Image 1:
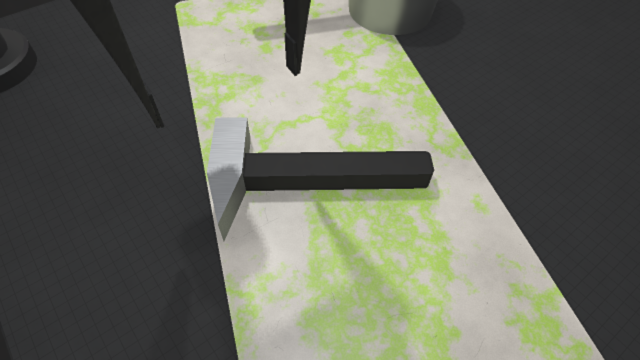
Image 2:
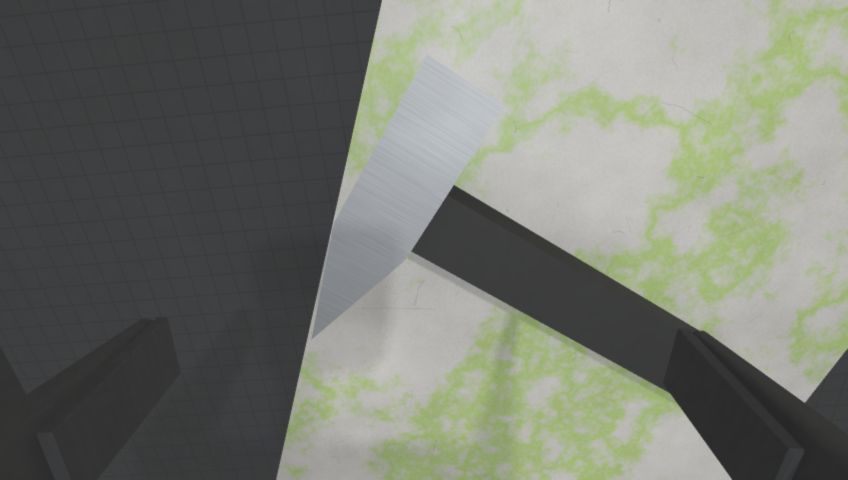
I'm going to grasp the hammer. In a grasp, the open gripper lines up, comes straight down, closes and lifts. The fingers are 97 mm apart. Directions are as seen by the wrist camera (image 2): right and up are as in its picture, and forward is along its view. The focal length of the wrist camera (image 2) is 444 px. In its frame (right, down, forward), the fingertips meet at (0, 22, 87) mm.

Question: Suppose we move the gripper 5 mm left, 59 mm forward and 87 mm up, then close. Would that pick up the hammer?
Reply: No

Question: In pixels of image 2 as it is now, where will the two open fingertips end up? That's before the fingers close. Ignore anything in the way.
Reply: (259, 38) and (553, 44)

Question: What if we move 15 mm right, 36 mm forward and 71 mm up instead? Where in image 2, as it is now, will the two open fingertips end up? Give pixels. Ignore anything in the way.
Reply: (301, 60) and (649, 67)

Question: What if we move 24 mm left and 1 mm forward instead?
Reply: (56, 344) and (546, 354)

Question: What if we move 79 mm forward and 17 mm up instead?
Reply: (293, 251) and (552, 256)

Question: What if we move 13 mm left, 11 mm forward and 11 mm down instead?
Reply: (143, 382) and (582, 392)

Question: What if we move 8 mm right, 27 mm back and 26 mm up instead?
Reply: (120, 203) and (837, 218)

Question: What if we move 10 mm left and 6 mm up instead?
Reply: (126, 315) and (619, 325)
